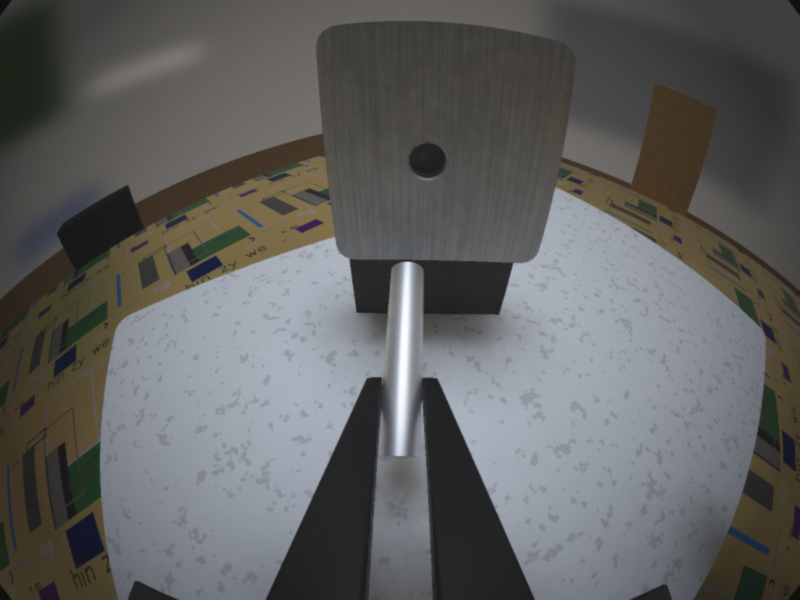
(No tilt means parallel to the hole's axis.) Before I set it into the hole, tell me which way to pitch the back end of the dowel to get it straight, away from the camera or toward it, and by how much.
Toward the camera by 16.7°
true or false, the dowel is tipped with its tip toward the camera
true
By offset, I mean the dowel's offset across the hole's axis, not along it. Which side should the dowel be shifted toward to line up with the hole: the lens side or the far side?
the lens side
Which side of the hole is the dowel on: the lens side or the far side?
the far side
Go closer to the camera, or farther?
Closer.
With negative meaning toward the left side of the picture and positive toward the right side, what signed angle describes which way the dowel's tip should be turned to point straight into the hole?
-2.4°
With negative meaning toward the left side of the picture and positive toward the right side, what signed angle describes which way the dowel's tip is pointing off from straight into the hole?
+2.4°
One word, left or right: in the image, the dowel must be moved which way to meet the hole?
right
